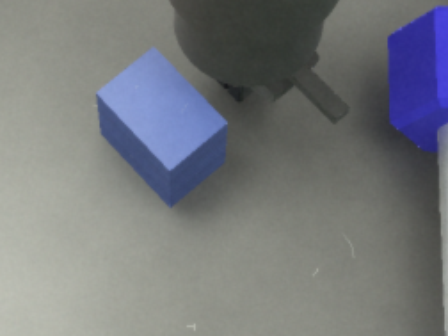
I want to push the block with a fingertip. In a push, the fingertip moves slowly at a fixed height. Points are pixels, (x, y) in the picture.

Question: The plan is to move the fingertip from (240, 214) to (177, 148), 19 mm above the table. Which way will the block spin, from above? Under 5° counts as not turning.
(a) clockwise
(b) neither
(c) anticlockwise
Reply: b
